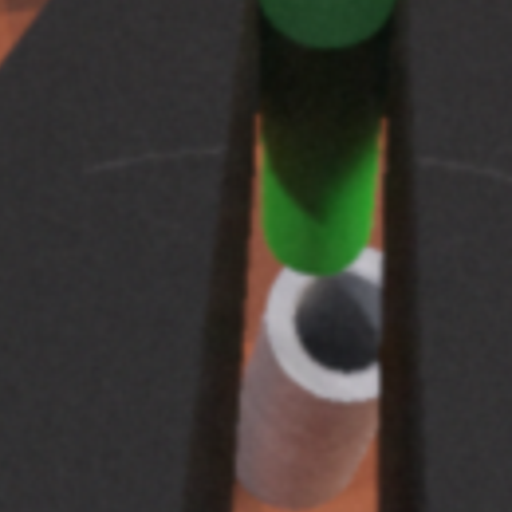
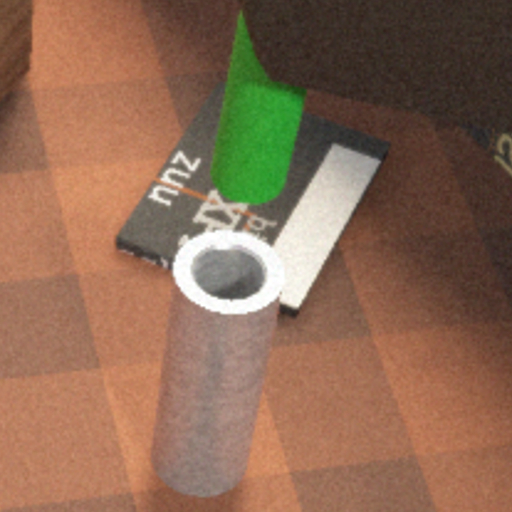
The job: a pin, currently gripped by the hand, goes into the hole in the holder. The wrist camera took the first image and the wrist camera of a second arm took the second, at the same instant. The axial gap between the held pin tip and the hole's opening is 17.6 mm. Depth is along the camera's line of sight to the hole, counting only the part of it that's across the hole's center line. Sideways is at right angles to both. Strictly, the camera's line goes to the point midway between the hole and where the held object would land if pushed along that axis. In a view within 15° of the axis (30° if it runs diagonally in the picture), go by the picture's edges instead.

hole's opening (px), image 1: [345, 320]
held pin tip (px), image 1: [316, 222]
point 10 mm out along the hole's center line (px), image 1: [365, 271]
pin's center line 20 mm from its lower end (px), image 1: [322, 96]
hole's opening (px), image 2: [229, 271]
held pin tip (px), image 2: [248, 174]
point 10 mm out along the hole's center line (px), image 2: [240, 200]
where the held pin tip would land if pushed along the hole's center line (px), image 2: [227, 303]
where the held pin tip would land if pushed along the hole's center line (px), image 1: [285, 312]
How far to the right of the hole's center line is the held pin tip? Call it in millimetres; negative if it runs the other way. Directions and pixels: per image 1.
-4.0
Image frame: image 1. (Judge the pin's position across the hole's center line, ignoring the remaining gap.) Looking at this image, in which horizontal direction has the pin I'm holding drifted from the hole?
To the left.
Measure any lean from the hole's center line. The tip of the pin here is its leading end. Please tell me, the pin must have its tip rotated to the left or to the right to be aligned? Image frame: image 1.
To the left.
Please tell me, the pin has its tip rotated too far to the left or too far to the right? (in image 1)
Too far to the right.
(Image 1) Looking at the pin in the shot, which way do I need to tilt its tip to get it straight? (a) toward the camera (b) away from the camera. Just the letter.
a
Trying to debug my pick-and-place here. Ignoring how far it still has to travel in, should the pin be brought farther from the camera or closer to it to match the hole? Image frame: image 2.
Farther
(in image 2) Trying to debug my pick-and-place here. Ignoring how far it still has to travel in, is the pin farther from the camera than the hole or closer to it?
Closer
